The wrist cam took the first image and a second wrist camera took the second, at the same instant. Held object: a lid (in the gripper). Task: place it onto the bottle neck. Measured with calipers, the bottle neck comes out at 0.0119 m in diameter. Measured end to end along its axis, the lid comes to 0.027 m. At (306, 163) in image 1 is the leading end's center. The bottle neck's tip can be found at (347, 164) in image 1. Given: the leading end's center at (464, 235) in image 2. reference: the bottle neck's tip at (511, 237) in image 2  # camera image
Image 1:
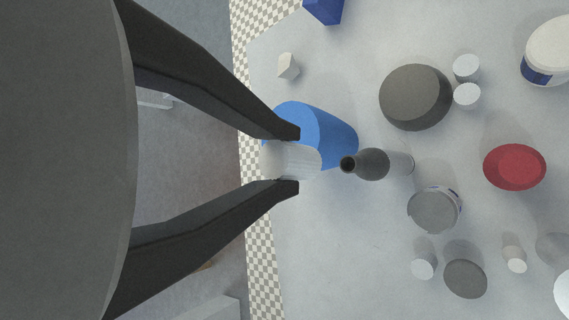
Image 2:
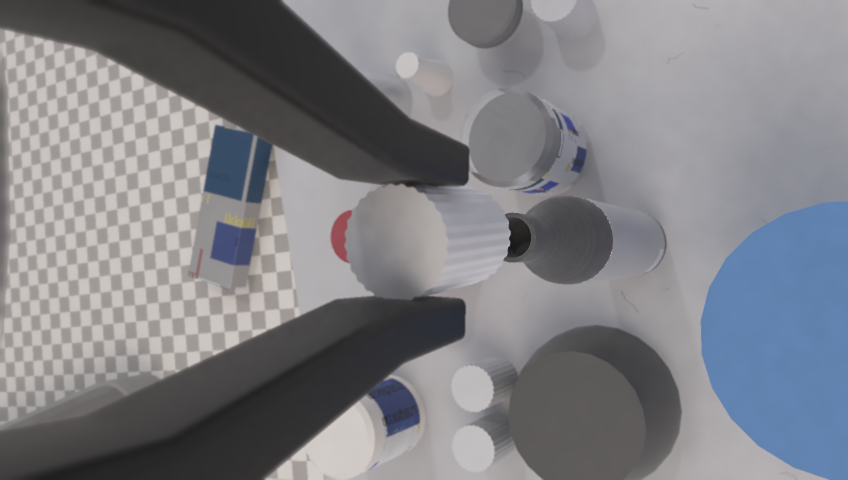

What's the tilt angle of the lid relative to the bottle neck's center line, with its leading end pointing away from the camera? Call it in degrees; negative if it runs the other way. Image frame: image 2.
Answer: +1.5
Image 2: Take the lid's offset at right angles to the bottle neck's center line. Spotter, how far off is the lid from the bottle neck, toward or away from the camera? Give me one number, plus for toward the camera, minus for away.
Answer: +5.5 mm
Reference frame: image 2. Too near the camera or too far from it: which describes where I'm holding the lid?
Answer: Too near the camera.
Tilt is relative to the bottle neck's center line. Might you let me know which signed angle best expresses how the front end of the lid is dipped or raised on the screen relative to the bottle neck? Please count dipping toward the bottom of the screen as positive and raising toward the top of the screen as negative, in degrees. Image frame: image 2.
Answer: -3.7°
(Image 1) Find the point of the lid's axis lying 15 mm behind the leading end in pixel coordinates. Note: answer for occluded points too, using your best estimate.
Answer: (289, 161)
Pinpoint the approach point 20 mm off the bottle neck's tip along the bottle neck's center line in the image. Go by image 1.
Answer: (332, 164)
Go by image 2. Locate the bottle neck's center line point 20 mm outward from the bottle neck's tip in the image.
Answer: (477, 235)
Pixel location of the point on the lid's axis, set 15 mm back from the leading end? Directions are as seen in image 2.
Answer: (428, 239)
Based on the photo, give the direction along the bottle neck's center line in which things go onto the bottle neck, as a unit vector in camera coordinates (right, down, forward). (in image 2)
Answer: [0.47, 0.01, 0.88]
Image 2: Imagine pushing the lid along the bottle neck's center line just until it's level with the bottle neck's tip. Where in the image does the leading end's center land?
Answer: (533, 238)
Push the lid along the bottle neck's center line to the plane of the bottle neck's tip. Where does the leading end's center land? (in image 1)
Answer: (339, 163)
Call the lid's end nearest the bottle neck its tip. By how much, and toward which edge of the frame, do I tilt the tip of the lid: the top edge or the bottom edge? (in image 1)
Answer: 3.7° toward the top edge
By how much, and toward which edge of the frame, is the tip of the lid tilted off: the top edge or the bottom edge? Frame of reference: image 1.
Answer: 3.7° toward the bottom edge
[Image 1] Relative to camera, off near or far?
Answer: Far
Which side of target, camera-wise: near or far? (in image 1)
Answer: Far.
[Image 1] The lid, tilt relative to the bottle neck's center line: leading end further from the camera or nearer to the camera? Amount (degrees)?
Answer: nearer, 1.3°
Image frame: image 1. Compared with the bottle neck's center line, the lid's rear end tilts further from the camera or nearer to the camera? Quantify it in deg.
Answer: further, 1.3°
